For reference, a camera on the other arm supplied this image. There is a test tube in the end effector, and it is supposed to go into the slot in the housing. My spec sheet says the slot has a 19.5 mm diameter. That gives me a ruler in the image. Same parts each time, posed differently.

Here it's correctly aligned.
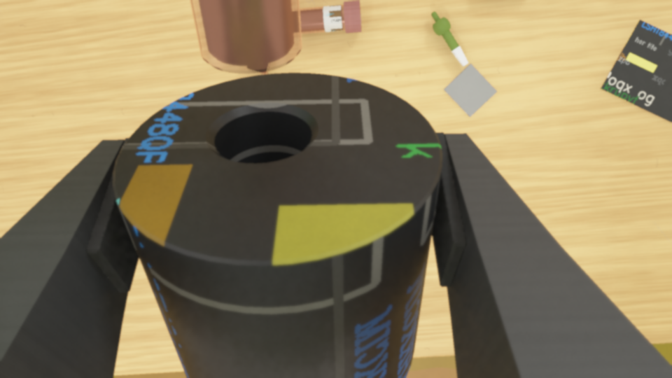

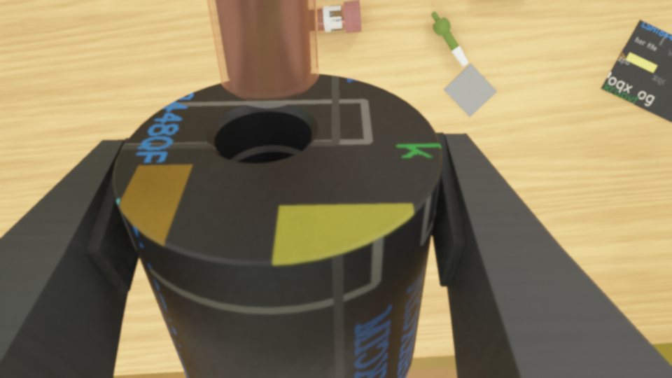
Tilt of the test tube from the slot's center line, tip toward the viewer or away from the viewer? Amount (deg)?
1° toward
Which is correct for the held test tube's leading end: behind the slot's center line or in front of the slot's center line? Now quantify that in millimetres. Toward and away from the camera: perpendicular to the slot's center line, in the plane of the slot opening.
1.3 mm in front
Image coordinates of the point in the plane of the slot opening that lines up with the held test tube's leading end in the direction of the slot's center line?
[276, 132]
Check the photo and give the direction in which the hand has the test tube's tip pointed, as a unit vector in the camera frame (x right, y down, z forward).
[0.01, 0.78, 0.63]
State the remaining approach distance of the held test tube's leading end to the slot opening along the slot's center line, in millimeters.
11.3 mm

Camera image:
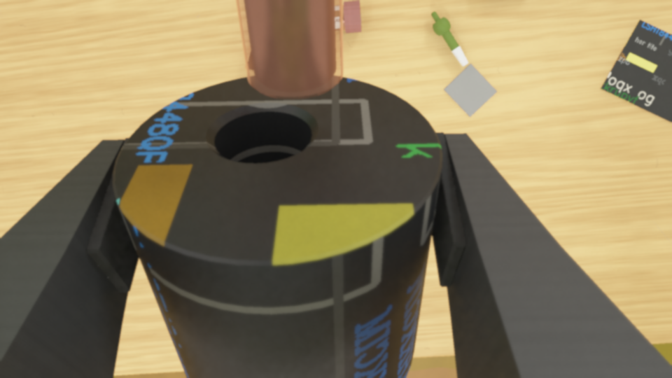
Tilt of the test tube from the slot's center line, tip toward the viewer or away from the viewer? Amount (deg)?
0°
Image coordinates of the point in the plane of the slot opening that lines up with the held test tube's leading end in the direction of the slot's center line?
[299, 127]
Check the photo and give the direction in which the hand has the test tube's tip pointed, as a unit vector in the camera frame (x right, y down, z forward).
[0.02, 0.77, 0.63]
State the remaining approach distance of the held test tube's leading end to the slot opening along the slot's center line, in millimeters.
10.6 mm

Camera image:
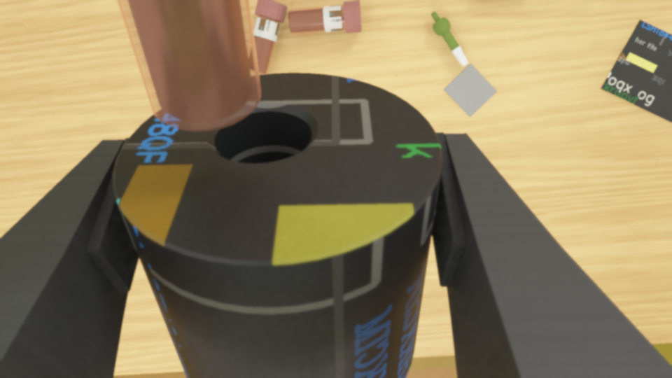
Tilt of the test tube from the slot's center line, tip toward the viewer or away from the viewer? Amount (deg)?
5° away
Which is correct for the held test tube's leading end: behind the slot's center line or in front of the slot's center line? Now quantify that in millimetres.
9.0 mm in front
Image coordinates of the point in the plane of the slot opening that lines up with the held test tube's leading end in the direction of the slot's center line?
[220, 163]
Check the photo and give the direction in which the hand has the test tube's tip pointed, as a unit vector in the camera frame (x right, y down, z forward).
[0.01, 0.72, 0.69]
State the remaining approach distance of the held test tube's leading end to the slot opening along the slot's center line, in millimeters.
12.5 mm

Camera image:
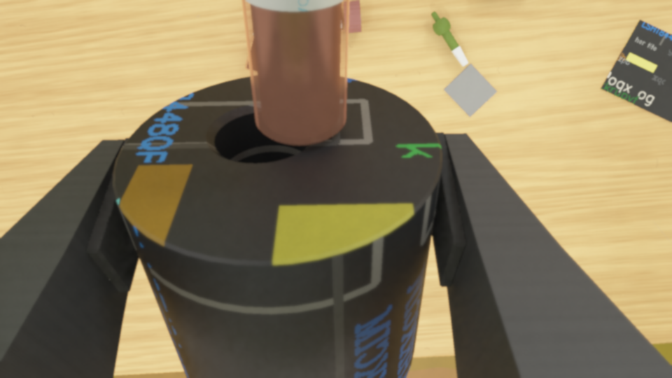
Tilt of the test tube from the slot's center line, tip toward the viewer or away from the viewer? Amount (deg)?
2° away
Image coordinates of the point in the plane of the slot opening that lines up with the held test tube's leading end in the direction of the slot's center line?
[301, 127]
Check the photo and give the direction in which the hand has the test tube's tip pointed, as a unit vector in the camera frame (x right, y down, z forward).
[-0.01, 0.75, 0.66]
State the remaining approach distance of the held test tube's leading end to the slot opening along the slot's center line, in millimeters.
1.5 mm

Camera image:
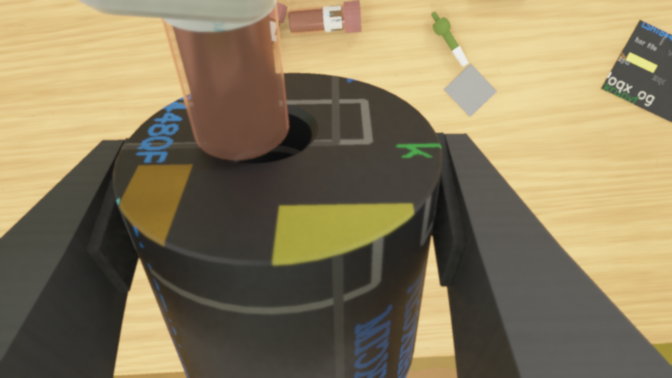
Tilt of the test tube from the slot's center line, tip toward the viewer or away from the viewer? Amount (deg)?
7° away
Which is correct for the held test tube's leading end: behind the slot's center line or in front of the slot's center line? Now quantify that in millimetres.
2.5 mm in front
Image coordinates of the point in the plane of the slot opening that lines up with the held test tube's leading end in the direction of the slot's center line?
[244, 139]
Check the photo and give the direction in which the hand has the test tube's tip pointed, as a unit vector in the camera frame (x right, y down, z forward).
[0.01, 0.69, 0.72]
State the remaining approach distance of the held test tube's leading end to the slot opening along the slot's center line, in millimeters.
1.8 mm

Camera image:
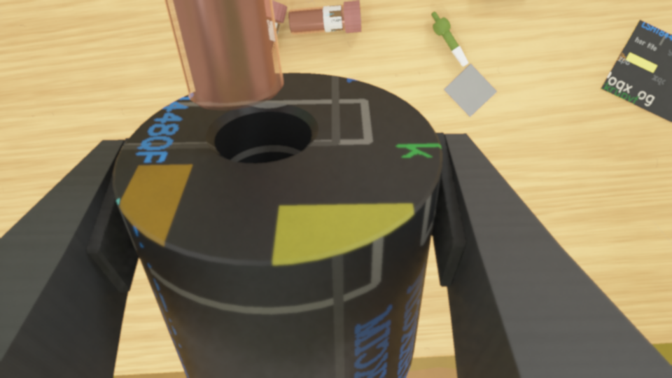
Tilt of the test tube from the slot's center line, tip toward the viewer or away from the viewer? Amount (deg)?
7° toward
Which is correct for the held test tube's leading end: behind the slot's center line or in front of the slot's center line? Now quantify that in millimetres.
1.5 mm behind
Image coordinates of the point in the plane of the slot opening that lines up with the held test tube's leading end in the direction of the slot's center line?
[243, 128]
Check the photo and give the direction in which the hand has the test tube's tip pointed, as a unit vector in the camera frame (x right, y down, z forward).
[0.08, 0.84, 0.54]
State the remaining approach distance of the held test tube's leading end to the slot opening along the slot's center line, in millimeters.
8.0 mm

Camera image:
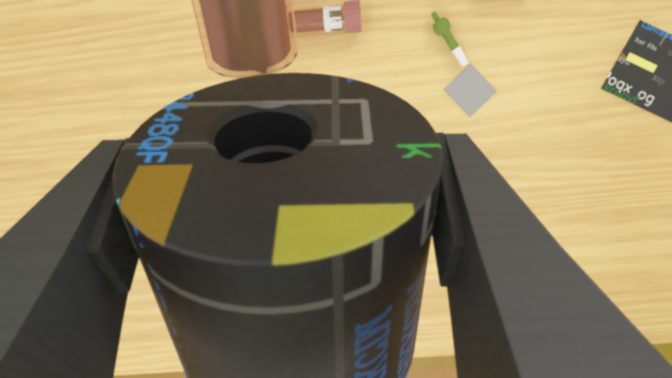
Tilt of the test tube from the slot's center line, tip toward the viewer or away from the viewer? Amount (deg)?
3° toward
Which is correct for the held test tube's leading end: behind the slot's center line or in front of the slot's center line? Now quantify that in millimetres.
6.3 mm behind
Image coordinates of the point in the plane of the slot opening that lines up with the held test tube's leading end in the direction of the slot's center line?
[260, 114]
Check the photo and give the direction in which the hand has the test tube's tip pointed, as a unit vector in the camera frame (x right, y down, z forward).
[0.07, 0.80, 0.60]
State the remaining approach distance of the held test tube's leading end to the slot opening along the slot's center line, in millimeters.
11.9 mm
